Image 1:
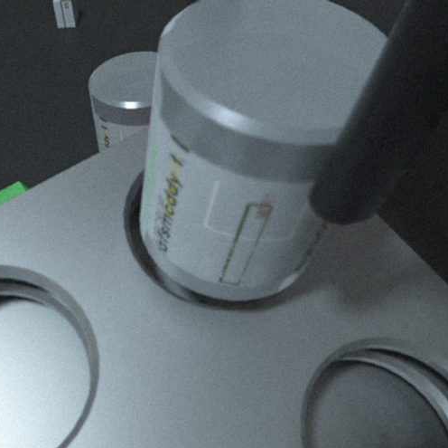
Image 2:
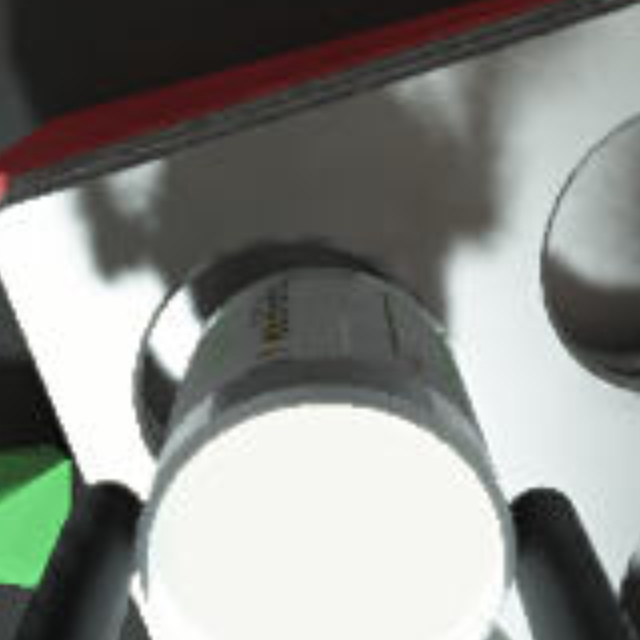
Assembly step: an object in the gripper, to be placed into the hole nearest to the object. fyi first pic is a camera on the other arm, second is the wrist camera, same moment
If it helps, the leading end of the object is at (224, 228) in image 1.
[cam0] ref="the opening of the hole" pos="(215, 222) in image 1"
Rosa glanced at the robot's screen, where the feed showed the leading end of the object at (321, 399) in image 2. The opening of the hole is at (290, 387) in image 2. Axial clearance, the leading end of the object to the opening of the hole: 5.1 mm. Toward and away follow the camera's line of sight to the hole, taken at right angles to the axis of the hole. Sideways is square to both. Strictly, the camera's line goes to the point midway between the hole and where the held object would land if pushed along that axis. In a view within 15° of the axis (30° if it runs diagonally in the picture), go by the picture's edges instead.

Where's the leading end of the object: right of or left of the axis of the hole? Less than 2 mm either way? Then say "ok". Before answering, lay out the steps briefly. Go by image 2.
Leading end at (321, 399), hole at (290, 387)
Gap along the axis ≈ 5.1 mm
Pushed straight in, it lands at (316, 389)
Its miss has a component of 23.4 px right
Scale that way ≈ 5.2 px/mm
Offset = 23.4 / 5.2 = 4.5 mm
So: right
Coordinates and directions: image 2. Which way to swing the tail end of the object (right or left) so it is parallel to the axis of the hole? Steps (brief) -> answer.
Leading end at (321, 399)
50 mm back along its center line: (325, 526)
If it were straight, that would be at (381, 524)
The difference has a component of 52.3 px left
At about 6.81 px/mm, that's 52.3 / 6.81 = 7.7 mm
Its tail end leans asin(7.7 / 50) = 9° that way, so its leading end points right
So: right
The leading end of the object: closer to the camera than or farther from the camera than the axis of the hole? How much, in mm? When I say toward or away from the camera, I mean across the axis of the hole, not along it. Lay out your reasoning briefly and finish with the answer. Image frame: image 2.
Image 2: leading end at (321, 399), hole at (290, 387)
Image 1: leading end at (224, 228), hole at (215, 222)
Let g be the gap along the axis, d the offset away from image 2's camera, and s the offset to the right in image 2
s ≈ 4.5 mm
In image 2 it looks 4.4 mm out along the axis: 0.39 g + 0.92 d - 0.02 s = 4.4
In image 1 it looks -0.7 mm out along the axis: 0.54 g - 0.79 d - 0.28 s = -0.7
Solving: g = 5.0 mm, d = 2.7 mm
So: 2.7 mm farther
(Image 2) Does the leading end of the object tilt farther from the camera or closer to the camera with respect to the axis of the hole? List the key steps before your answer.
Leading end at (321, 399)
50 mm back along its center line: (325, 526)
If it were straight, that would be at (381, 524)
The difference has a component of 18.9 px closer to the camera
At about 5.92 px/mm, that's 18.9 / 5.92 = 3.2 mm
Its tail end leans asin(3.2 / 50) = 4° that way, so its leading end points farther from the camera
So: farther
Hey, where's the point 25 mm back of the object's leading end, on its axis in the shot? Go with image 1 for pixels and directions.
(242, 172)
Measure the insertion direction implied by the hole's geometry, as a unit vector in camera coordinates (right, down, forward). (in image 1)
[-0.09, 0.44, 0.89]
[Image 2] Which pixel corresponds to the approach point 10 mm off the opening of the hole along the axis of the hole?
(298, 406)
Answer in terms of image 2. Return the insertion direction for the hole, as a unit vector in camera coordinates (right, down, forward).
[-0.18, -0.34, 0.93]
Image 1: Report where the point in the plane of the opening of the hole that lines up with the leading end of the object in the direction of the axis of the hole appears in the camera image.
(219, 236)
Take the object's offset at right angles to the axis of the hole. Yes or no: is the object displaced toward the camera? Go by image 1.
Yes
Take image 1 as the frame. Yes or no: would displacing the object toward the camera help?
No
